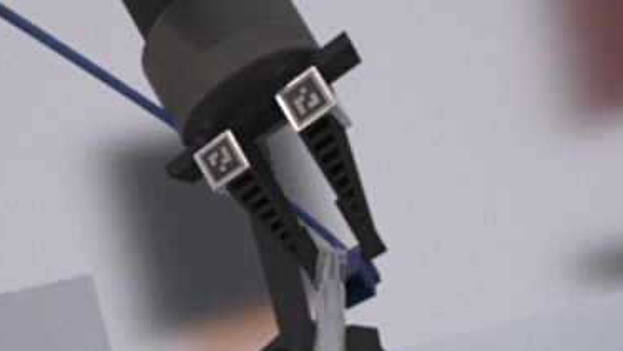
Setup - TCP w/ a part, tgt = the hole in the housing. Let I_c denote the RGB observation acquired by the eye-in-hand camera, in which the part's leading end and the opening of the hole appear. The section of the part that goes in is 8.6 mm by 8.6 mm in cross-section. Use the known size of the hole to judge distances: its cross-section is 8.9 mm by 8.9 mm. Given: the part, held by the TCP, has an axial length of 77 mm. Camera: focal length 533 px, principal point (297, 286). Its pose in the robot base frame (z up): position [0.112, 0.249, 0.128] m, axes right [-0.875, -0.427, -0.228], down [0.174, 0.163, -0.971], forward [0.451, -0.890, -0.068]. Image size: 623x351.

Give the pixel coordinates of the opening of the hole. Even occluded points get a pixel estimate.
(353, 289)
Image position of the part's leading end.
(331, 260)
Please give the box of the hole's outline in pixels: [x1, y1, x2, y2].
[336, 274, 370, 305]
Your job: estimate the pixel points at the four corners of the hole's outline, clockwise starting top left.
(336, 285), (358, 274), (370, 294), (348, 305)
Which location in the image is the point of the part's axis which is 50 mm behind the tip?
(328, 328)
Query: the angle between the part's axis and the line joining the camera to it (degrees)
19°
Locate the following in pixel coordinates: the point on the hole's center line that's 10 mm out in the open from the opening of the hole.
(352, 301)
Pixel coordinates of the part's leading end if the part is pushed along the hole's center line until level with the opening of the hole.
(333, 246)
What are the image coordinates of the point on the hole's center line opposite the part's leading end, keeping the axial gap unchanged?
(352, 307)
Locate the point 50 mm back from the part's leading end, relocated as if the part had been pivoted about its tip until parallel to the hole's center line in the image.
(320, 333)
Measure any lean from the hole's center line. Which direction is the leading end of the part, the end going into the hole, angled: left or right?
left
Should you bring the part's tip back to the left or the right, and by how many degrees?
The right, 2°
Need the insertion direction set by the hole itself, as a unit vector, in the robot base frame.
[0.25, -0.92, 0.29]
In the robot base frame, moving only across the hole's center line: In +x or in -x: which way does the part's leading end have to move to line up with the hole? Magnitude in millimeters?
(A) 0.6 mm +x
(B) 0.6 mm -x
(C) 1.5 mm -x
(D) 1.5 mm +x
C
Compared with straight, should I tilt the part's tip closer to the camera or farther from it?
Closer to the camera.
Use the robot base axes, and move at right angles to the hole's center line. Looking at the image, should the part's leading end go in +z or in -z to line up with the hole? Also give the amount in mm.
-z, 16.8 mm
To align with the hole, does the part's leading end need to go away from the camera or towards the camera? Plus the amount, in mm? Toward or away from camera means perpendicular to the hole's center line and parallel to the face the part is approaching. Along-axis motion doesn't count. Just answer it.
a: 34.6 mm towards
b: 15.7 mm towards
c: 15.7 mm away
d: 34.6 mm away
c
